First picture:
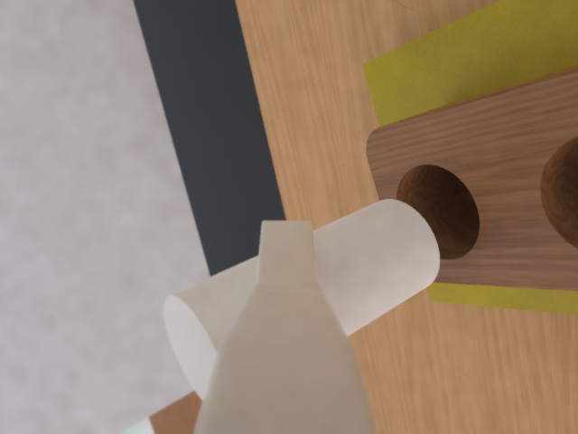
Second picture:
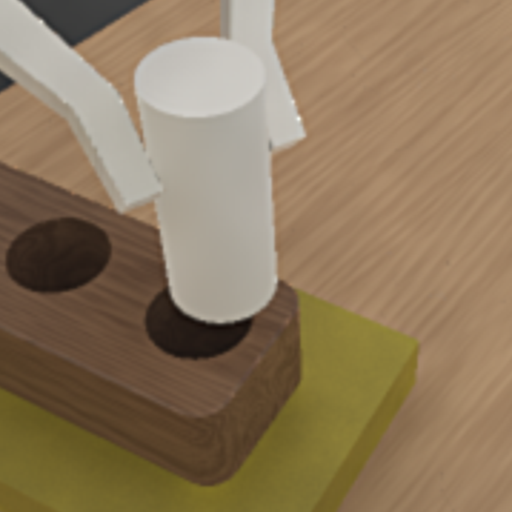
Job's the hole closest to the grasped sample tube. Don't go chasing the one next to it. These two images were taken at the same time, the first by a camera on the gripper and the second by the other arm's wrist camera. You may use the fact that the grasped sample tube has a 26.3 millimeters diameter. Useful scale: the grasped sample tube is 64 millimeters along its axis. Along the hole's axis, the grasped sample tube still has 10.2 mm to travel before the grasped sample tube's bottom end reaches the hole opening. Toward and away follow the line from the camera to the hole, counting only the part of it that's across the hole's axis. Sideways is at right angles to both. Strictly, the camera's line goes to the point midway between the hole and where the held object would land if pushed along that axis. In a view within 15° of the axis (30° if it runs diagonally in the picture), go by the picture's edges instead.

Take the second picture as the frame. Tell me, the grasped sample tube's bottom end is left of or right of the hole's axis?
Right
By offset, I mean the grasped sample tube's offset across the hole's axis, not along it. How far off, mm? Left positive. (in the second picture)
-7 mm
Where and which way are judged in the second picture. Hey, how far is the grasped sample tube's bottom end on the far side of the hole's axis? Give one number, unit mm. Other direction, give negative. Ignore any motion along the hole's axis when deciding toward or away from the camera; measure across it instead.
1
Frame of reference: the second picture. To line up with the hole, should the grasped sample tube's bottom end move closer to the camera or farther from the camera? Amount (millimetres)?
Closer, 1 mm
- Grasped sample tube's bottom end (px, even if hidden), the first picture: [402, 243]
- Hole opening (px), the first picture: [434, 213]
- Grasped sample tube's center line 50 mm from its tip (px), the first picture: [251, 324]
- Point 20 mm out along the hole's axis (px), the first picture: [384, 238]
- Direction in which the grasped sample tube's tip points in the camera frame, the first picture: [0.78, -0.32, 0.53]
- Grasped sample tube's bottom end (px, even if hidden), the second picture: [224, 284]
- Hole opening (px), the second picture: [199, 316]
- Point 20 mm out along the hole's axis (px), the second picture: [191, 263]
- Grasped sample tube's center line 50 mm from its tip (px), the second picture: [206, 129]
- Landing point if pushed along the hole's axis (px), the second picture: [227, 310]
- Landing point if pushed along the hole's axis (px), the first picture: [426, 231]
